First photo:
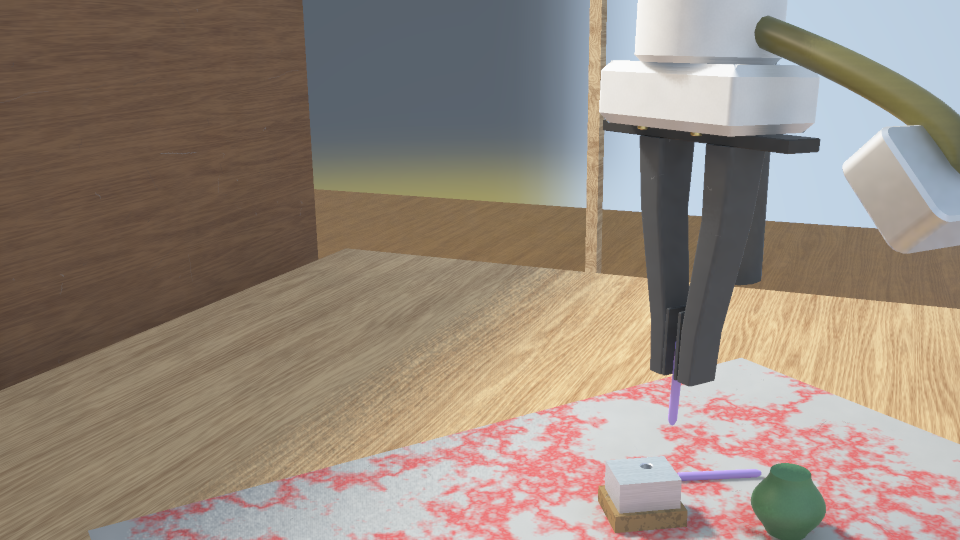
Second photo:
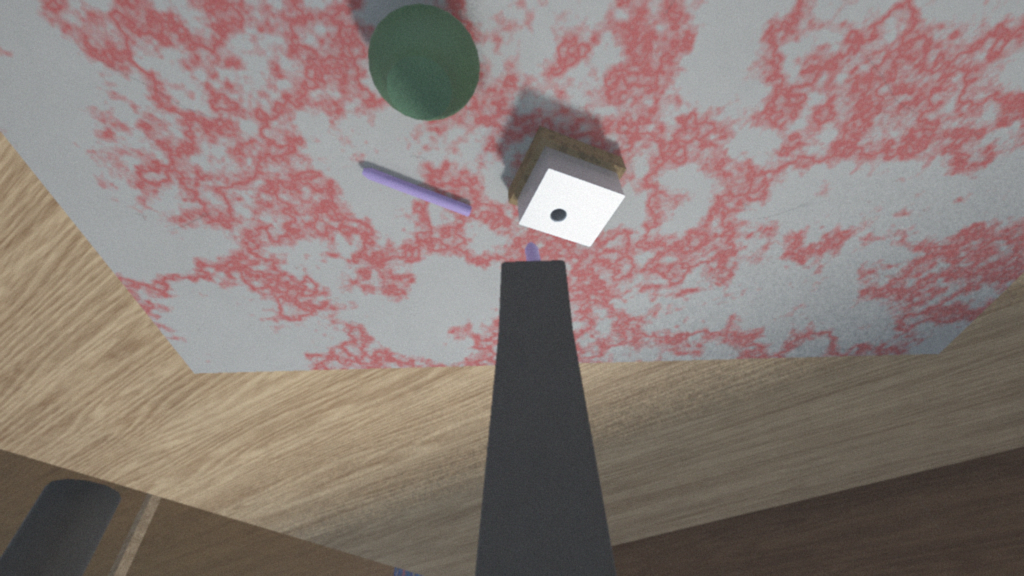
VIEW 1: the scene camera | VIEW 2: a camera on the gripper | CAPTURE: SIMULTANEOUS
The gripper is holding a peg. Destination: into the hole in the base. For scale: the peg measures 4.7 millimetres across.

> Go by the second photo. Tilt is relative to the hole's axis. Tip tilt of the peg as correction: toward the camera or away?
As correction, the tip should be tilted 7° toward the camera.
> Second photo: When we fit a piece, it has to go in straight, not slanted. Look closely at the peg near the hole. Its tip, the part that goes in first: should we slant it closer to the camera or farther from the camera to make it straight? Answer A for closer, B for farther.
A
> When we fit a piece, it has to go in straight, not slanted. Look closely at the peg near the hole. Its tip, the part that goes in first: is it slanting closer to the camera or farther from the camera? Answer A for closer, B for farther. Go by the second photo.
B
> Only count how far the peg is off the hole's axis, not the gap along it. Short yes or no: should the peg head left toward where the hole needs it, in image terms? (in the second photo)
No
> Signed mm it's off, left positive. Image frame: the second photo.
12 mm
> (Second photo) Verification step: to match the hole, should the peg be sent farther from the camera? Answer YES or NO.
YES
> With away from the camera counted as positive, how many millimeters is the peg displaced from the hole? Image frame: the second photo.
-6 mm
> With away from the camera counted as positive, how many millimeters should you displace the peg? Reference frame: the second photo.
6 mm
